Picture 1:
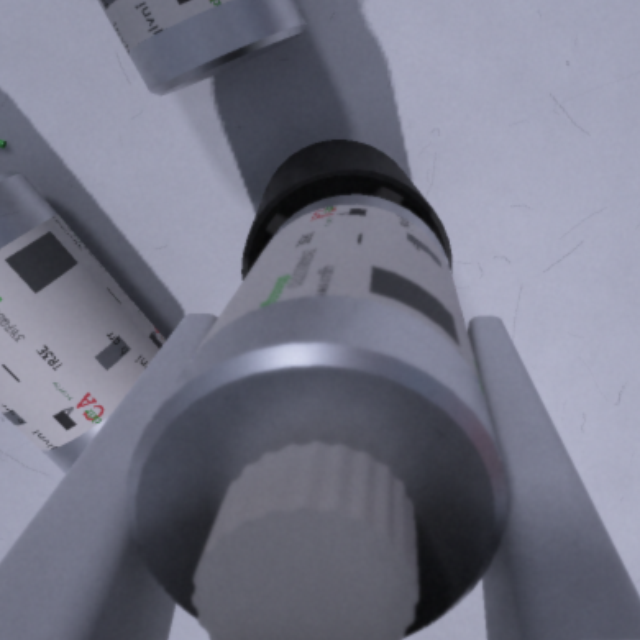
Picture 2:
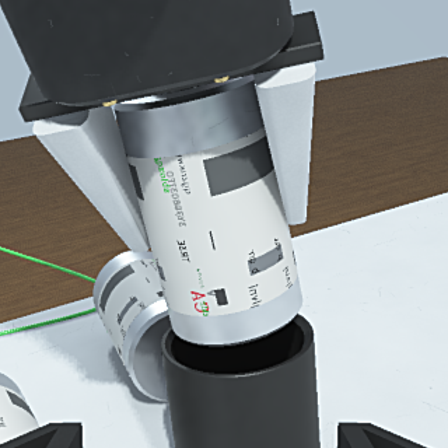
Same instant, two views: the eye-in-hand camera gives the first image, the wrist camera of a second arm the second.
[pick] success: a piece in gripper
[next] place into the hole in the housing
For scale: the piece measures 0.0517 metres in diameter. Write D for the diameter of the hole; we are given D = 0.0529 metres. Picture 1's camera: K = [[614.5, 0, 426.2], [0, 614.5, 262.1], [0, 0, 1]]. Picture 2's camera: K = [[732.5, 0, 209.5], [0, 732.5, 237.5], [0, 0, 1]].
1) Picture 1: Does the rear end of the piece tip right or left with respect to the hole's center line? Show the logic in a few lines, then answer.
Leading end at (356, 285)
50 mm back along its center line: (342, 375)
If it were straight, that would be at (372, 373)
The difference has a component of 30.5 px left
At about 5.14 px/mm, that's 30.5 / 5.14 = 5.9 mm
Its rear end leans asin(5.9 / 50) = 7° that way, so its leading end points right
Answer: Left
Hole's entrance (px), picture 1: (350, 273)
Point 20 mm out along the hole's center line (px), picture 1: (354, 298)
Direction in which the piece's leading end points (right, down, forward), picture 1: [-0.05, -0.32, 0.95]
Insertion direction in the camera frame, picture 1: [-0.17, -0.31, 0.94]
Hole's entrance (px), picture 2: (236, 335)
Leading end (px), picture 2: (237, 314)
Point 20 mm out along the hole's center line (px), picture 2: (232, 289)
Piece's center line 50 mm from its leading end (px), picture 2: (209, 193)
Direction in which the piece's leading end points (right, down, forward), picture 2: [0.22, 0.92, 0.34]
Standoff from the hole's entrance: 9.4 mm
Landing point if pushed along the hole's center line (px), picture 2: (239, 336)
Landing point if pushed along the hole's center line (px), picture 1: (354, 274)

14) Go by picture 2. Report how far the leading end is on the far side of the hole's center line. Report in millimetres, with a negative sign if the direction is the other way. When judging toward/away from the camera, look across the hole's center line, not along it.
-0.5
